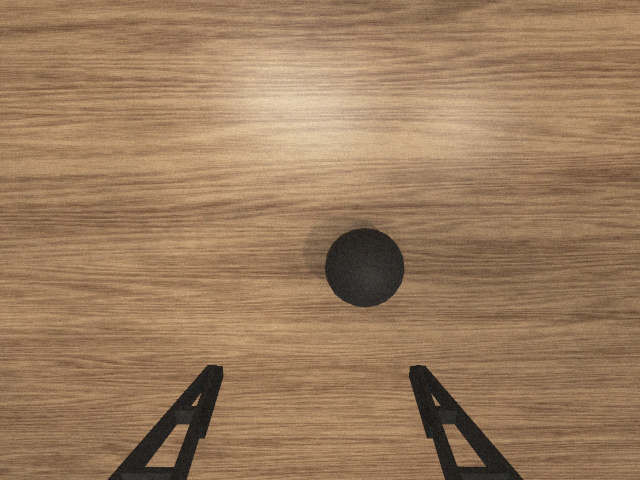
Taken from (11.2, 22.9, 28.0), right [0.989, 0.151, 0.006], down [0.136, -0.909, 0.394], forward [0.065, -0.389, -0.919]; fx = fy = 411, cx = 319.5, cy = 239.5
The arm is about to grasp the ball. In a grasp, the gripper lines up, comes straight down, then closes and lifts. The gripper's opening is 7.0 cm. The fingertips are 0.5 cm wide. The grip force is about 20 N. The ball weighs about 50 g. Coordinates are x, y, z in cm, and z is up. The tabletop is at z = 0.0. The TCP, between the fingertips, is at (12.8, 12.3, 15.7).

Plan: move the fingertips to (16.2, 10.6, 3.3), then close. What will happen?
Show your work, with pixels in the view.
Open fingertips: (311, 269) and (415, 270)
Their height above the table: 3.3 cm
Way in: clear.
The fingers overlap it by 2.1 cm from their tips.
Width at the pads: 5.2 cm
Once gripped, the pads press on it about 10° from head-on.
Weight: about 50 g
Center of mass: (364, 267), 0.1 cm horizontally from the middle of where it's gripped
The pads can hold that.
Answer: It's held firmly, and lifts cleanly.
